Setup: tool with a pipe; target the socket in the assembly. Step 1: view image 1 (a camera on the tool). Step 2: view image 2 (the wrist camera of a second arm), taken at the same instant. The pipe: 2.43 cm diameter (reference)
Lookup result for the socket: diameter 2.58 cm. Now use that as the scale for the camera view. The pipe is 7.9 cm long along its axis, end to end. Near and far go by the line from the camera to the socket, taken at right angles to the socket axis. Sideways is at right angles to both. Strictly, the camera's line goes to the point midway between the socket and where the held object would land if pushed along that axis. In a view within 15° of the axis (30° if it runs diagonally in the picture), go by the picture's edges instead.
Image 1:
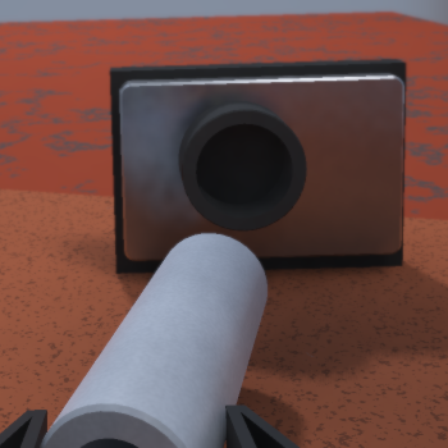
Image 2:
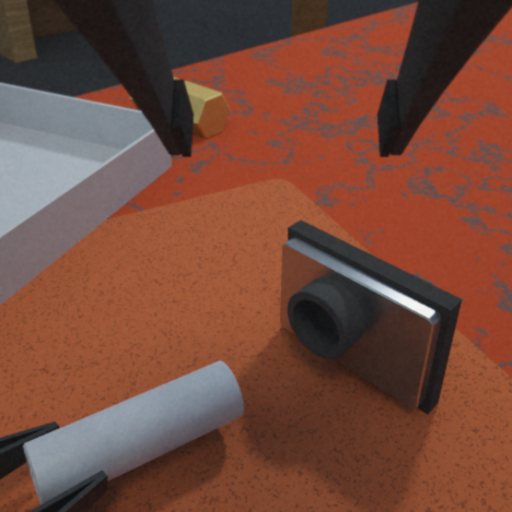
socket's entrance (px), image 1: (244, 171)
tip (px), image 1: (212, 285)
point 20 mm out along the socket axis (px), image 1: (255, 191)
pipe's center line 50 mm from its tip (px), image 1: (163, 390)
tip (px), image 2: (229, 388)
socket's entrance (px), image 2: (315, 326)
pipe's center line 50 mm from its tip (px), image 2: (112, 441)
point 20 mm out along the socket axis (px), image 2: (285, 350)
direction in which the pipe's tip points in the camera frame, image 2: [0.84, -0.25, 0.49]
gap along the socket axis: 40 mm
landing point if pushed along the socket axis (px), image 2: (292, 338)
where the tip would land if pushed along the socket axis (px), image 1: (197, 229)

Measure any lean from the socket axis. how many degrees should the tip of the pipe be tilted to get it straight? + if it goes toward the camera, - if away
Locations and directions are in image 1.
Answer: +6°

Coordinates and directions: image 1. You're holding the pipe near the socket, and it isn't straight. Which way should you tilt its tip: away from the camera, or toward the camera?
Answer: toward

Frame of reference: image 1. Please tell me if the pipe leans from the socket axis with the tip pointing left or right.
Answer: right

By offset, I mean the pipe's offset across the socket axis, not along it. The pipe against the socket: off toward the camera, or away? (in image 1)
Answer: away

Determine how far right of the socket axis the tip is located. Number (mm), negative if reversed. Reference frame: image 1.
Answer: -17

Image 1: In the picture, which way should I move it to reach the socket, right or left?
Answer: right
